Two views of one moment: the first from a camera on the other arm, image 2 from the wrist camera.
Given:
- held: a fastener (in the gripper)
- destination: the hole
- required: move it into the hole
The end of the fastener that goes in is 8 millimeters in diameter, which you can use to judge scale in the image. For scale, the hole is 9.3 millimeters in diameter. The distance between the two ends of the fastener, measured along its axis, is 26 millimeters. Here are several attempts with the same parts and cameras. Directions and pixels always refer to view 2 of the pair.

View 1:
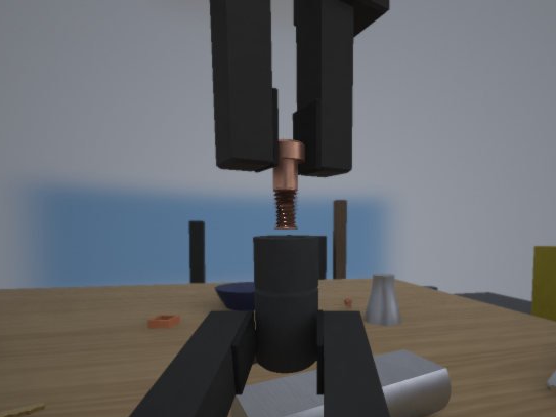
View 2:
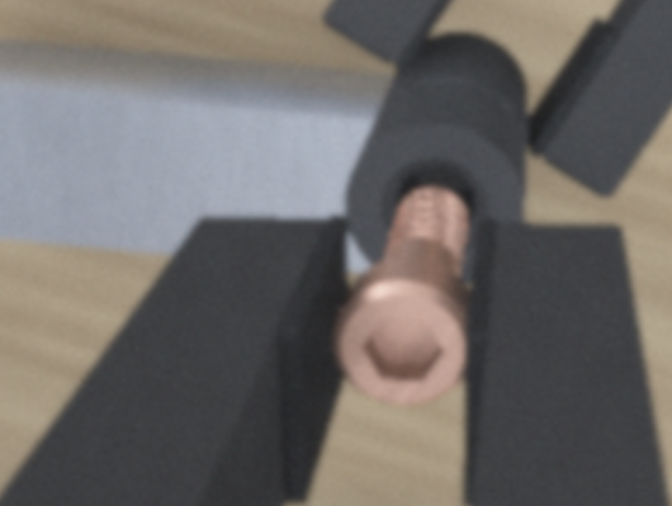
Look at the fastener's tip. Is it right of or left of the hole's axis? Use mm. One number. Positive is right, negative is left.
0.0
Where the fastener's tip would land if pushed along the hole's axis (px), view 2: (434, 208)

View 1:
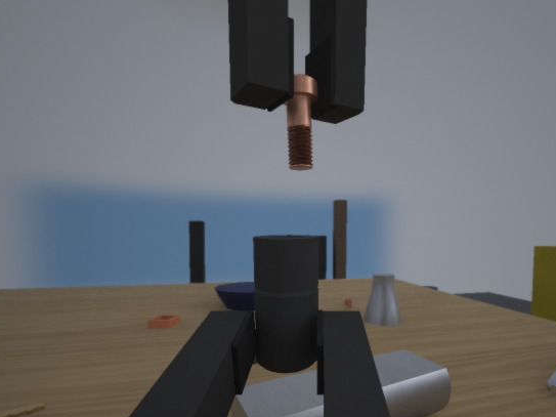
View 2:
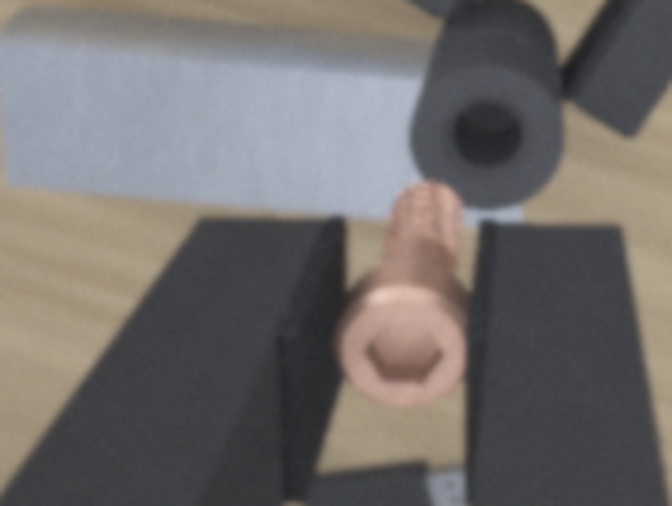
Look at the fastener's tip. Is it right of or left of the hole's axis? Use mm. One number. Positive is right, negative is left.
-5.5
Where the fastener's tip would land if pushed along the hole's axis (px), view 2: (444, 138)

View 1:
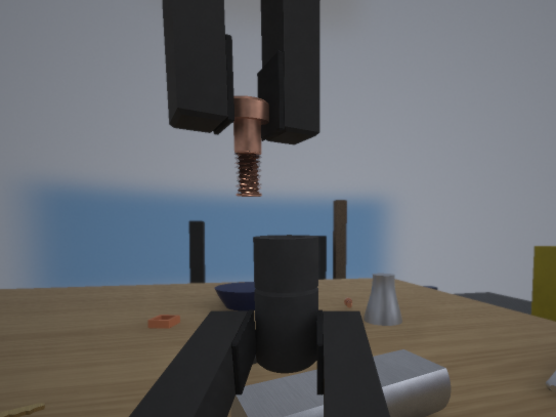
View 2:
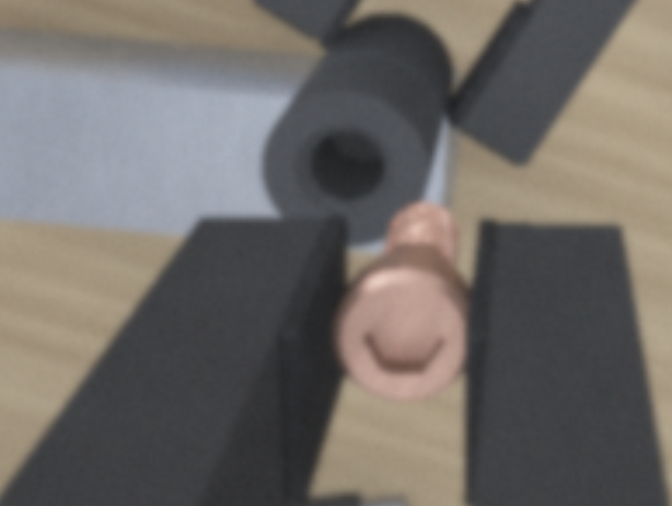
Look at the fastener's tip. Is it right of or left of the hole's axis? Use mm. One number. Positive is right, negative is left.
11.2
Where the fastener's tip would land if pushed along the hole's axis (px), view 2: (435, 189)

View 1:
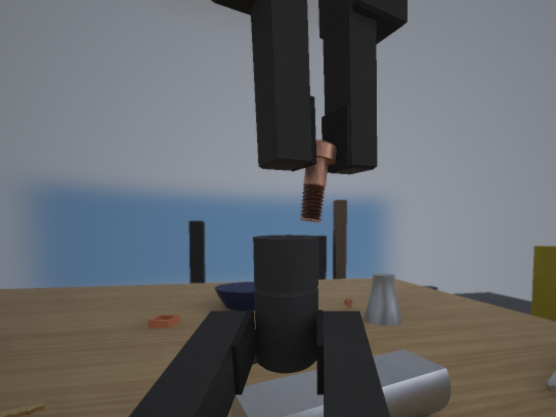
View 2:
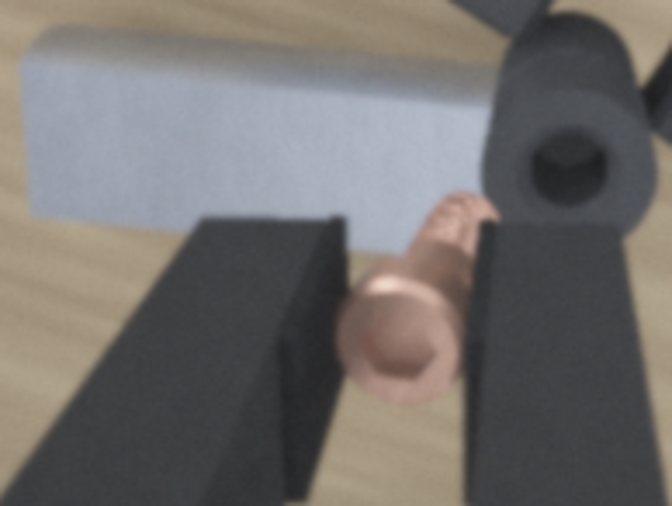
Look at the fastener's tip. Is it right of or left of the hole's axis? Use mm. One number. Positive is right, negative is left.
-11.1
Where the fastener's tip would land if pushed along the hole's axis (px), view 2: (469, 205)
